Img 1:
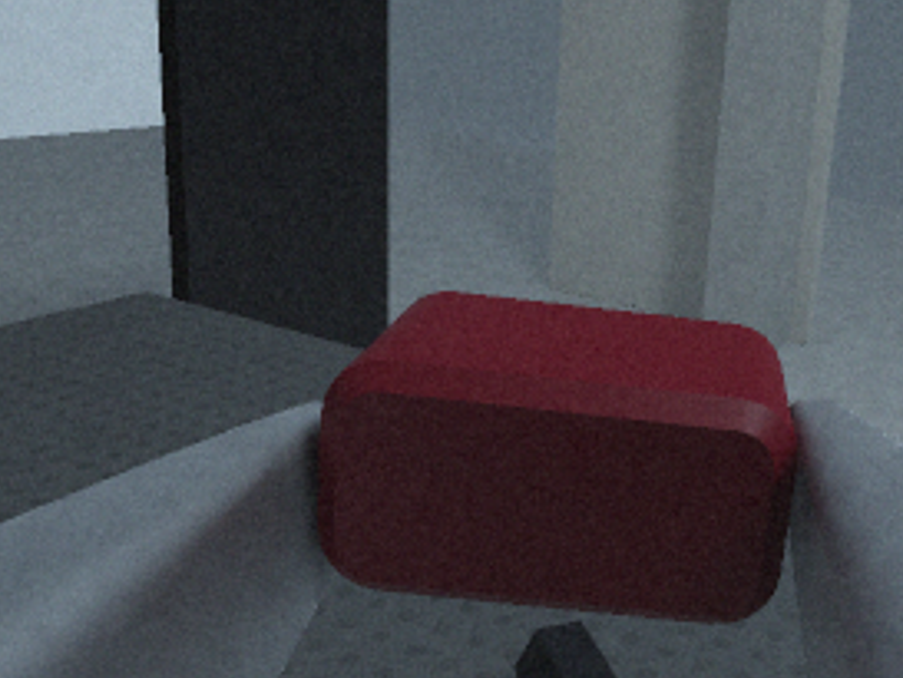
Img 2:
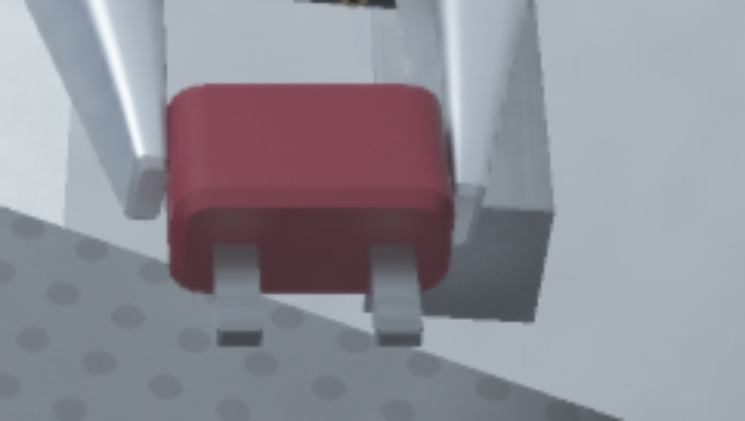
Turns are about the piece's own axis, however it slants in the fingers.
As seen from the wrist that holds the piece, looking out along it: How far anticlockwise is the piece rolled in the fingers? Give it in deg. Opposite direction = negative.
-7

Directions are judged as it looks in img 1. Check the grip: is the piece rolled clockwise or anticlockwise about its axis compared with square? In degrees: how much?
7° clockwise
